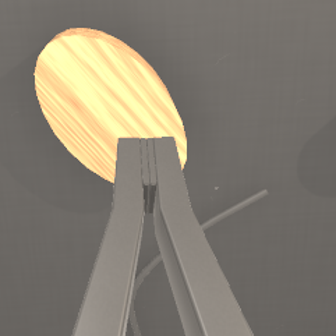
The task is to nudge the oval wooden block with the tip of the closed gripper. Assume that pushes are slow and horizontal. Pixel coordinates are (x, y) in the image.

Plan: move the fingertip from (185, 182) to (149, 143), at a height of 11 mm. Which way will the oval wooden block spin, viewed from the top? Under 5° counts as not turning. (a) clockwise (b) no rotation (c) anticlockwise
b
